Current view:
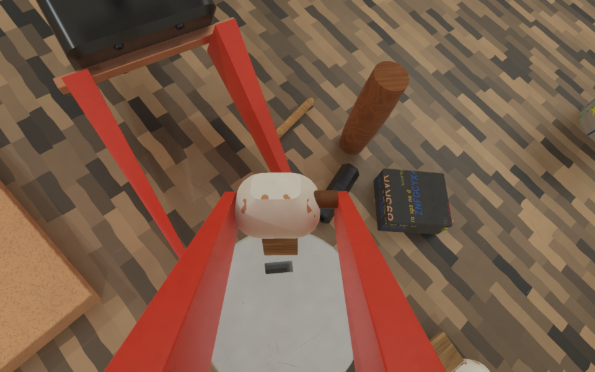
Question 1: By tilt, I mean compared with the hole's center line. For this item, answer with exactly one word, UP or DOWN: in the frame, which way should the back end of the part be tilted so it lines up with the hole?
DOWN
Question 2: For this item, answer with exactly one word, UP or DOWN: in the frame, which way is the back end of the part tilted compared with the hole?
UP
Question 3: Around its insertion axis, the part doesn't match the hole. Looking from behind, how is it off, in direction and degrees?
Clockwise by 8°
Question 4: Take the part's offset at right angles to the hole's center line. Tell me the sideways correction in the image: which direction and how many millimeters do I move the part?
Right, 4 mm
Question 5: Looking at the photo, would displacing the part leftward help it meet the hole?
No
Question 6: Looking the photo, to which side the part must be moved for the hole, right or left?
Right
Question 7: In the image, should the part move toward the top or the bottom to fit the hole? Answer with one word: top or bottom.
top
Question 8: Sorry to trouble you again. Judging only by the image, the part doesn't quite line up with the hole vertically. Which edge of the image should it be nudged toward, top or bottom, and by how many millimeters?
Top, 1 mm
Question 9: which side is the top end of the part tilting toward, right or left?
left
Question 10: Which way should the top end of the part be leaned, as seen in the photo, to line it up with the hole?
Right
